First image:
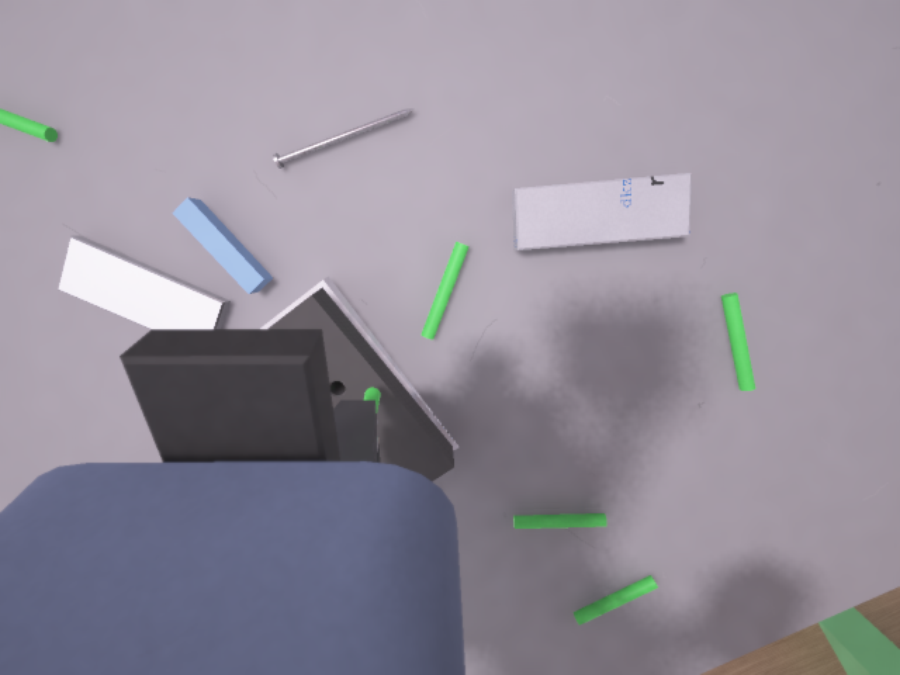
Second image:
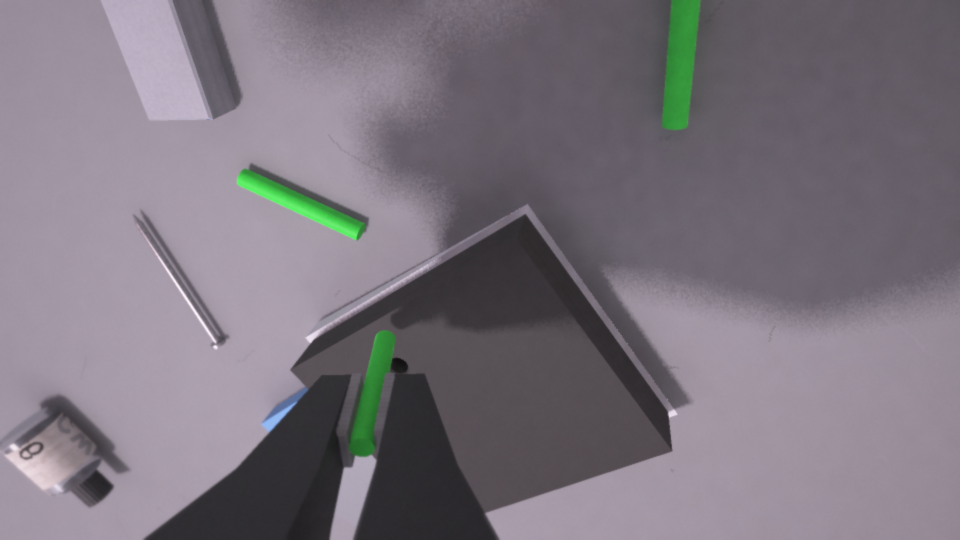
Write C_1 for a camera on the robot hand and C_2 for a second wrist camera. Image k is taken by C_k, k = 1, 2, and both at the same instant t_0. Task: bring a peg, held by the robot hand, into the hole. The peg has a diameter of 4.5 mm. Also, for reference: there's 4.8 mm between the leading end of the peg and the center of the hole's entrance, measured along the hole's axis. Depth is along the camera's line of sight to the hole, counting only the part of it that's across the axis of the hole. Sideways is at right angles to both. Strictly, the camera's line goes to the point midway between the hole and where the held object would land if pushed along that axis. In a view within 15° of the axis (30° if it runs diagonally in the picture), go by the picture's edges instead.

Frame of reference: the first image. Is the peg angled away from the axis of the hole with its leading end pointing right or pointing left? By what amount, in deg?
Left, 5°
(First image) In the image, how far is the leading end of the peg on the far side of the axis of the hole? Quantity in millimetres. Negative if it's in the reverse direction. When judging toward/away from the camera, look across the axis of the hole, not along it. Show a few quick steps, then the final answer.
The first image: leading end at [372, 393], hole at [337, 388]
The second image: leading end at [385, 338], hole at [398, 366]
Let g be the gap along the axis, d the offset away from the first image's camera, and s the offset to the right in the first image
s ≈ 10.4 mm
In the first image it looks -3.3 mm out along the axis: 0.44 g + 0.9 d - 0.08 s = -3.3
In the second image it looks -4.2 mm out along the axis: 0.69 g - 0.02 d - 0.73 s = -4.2
Solving: g = 4.8 mm, d = -5.1 mm
=> -5.1
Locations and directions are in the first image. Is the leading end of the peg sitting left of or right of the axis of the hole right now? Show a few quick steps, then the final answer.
Leading end at [372, 393], hole at [337, 388]
Gap along the axis ≈ 4.8 mm
Pushed straight in, it lands at [374, 387]
Its miss has a component of 34.1 px right
Scale that way ≈ 3.27 px/mm
Offset = 34.1 / 3.27 = 10.4 mm
=> Right
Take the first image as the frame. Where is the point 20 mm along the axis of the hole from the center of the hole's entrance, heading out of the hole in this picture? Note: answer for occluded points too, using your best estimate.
[321, 418]
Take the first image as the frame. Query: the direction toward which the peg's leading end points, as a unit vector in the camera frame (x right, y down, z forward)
[-0.01, -0.49, 0.87]
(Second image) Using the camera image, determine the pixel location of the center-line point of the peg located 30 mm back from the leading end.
[363, 438]
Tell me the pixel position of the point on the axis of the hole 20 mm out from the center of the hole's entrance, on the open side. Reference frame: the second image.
[367, 425]
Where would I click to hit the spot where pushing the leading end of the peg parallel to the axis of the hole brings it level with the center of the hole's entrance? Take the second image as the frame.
[392, 326]
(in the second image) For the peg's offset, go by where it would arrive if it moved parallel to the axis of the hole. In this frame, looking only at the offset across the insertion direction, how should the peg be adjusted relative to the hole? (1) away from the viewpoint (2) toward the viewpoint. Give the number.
1
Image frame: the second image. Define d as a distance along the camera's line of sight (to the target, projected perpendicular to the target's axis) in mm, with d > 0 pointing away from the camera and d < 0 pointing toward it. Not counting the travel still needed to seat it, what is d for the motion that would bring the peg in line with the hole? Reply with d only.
10.1
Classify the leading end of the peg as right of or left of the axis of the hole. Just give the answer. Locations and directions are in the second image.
Left
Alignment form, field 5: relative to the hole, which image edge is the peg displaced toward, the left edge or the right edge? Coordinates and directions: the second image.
Left edge
